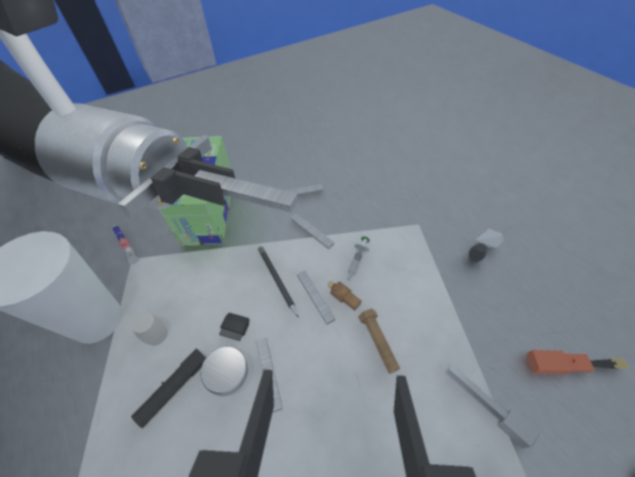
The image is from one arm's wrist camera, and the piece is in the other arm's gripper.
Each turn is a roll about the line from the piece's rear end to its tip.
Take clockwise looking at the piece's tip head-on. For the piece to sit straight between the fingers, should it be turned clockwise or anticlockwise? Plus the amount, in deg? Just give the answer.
5.5° clockwise
